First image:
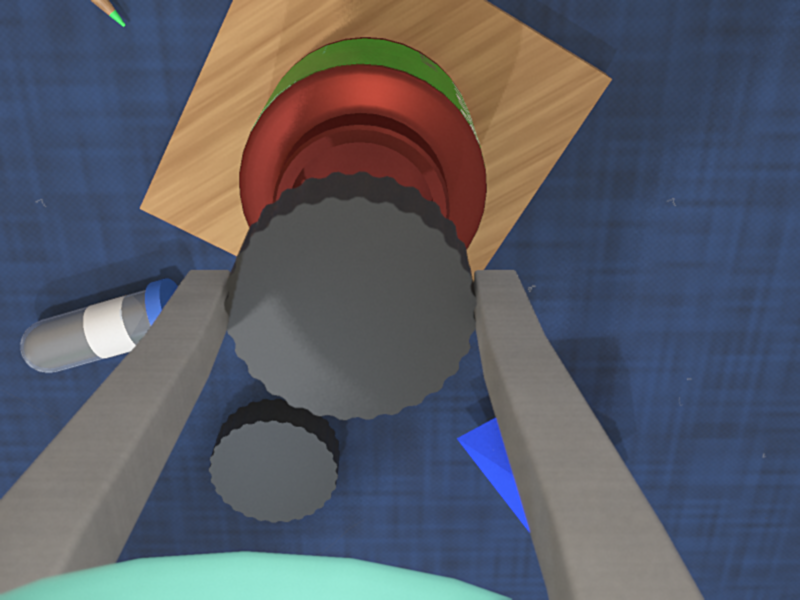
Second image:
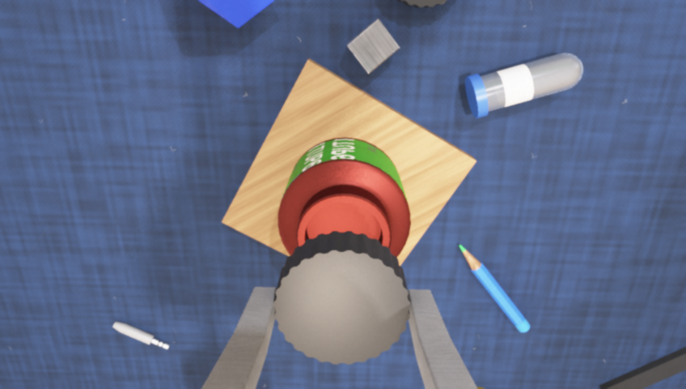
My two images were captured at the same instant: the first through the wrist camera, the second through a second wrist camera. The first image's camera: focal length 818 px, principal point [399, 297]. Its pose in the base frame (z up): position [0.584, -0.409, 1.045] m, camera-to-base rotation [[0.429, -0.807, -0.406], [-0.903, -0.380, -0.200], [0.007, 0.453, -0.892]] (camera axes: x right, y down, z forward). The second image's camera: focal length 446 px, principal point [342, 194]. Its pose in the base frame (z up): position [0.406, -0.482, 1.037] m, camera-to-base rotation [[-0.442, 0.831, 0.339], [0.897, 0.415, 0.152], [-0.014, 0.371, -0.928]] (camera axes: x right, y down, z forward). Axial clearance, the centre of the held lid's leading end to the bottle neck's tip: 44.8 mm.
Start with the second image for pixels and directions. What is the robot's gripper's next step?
It's lined up and straight, so push it straight on.
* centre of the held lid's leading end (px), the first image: [354, 283]
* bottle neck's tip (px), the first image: [361, 213]
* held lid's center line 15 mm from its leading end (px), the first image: [351, 313]
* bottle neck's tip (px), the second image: [343, 238]
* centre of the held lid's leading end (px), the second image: [342, 287]
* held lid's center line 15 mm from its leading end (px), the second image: [342, 308]
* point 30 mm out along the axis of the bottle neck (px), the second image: [342, 269]
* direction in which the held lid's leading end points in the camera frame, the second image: [0.01, -0.37, 0.93]
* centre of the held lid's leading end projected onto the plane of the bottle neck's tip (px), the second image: [343, 238]
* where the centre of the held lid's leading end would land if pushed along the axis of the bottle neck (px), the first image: [361, 213]
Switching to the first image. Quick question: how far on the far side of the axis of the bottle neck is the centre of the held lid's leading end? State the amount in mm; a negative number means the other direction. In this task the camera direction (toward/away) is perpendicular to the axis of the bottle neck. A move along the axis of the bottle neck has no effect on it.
0.0
